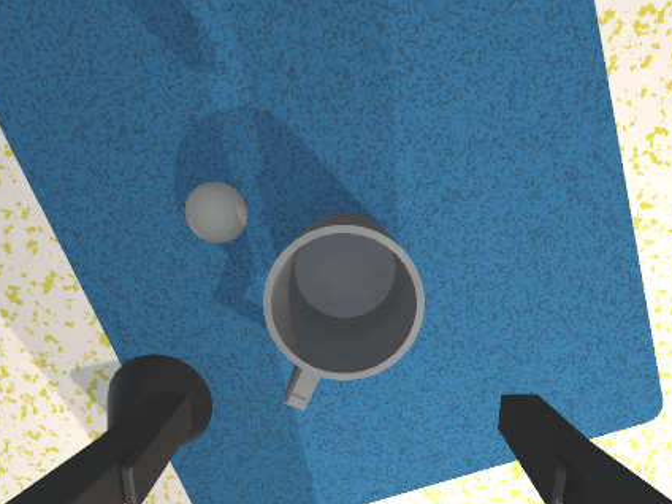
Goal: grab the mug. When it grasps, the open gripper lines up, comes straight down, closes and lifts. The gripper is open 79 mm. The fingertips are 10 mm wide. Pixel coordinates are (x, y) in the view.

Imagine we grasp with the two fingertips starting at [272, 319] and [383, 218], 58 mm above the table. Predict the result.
It's held firmly, and lifts cleanly.
